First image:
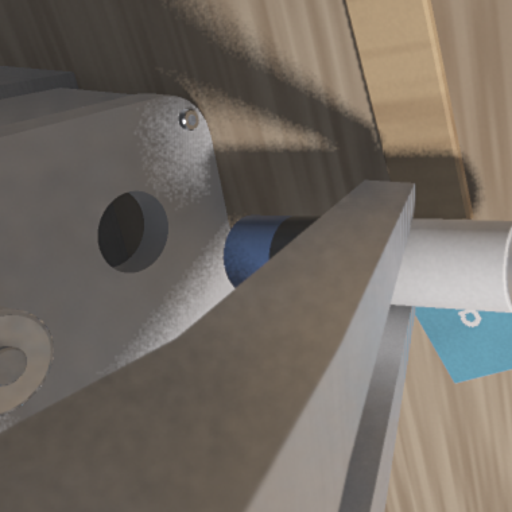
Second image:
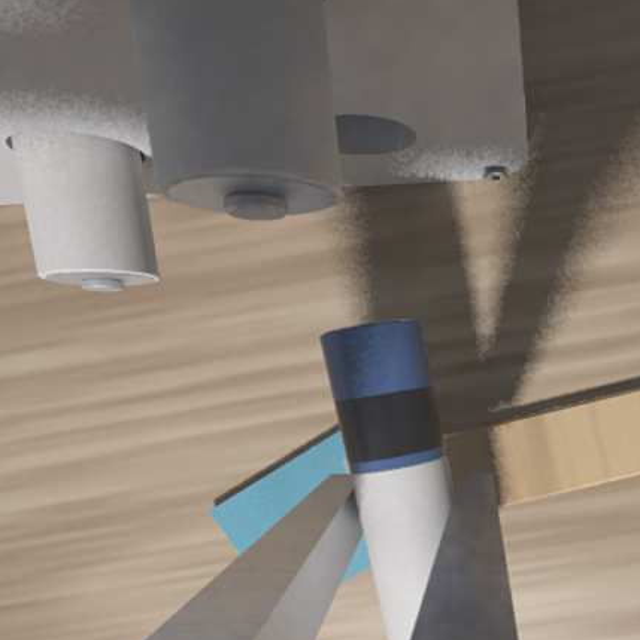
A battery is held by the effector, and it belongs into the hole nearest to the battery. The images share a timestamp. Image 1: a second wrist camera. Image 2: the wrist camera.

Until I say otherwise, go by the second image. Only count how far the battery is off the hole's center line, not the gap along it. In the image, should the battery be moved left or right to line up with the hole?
Right
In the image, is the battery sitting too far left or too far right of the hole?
Left
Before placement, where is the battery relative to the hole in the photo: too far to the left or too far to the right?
It's too far to the left.
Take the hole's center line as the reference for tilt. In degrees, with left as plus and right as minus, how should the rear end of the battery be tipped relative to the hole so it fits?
+6°
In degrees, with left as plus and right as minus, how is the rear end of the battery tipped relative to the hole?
-6°
